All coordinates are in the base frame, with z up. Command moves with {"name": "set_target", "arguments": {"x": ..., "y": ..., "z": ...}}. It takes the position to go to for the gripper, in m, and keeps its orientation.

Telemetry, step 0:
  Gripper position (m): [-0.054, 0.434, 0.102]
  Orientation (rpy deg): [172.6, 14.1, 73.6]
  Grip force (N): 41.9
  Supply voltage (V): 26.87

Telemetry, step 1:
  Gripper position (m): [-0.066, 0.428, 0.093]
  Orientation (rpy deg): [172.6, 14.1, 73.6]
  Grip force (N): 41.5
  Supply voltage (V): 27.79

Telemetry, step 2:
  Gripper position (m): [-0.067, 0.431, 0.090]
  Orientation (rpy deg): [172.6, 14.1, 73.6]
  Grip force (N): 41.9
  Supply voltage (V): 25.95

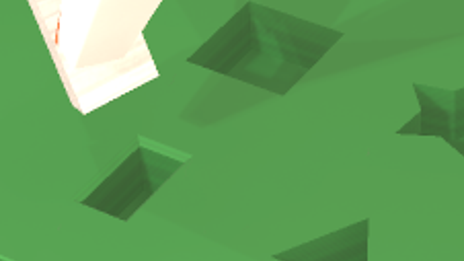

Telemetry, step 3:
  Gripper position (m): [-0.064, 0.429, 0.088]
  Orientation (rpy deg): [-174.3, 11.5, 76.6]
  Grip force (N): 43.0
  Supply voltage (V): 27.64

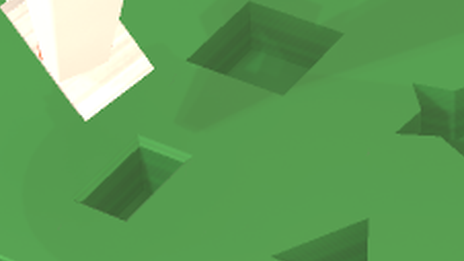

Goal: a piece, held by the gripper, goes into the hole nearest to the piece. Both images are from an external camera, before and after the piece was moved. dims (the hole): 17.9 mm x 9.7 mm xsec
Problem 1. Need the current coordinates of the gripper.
[-0.064, 0.429, 0.088]
